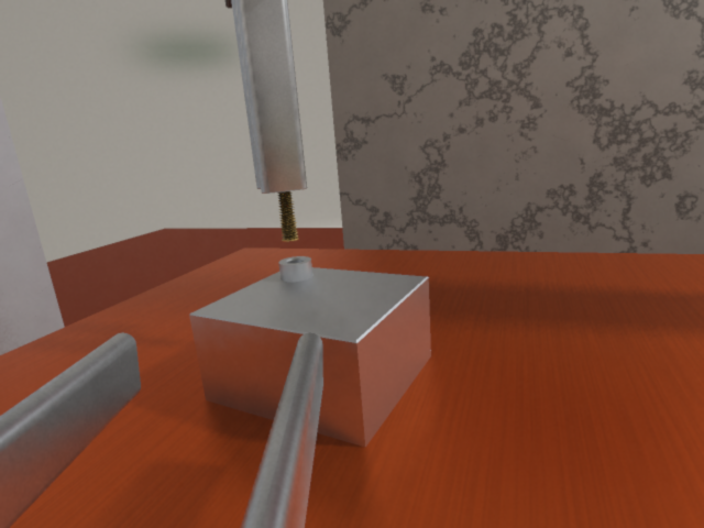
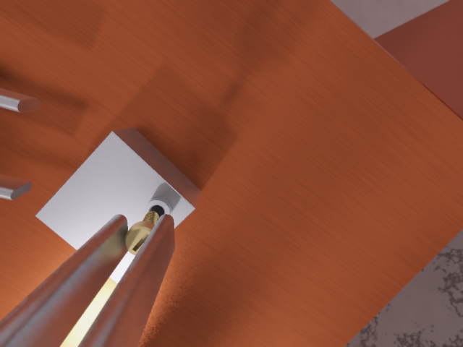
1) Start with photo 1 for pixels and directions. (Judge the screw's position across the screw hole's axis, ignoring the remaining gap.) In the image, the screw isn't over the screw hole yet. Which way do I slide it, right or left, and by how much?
Right, 1.0 mm

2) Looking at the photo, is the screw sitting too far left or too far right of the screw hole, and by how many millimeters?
Too far left, 1.0 mm

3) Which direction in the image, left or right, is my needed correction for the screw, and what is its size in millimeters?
Right, 1.0 mm

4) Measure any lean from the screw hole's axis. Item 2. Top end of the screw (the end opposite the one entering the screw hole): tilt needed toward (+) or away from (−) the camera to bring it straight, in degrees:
5°

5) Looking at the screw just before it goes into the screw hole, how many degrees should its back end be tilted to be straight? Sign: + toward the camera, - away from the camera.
+5°

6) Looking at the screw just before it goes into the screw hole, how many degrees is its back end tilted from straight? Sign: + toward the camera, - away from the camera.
-5°
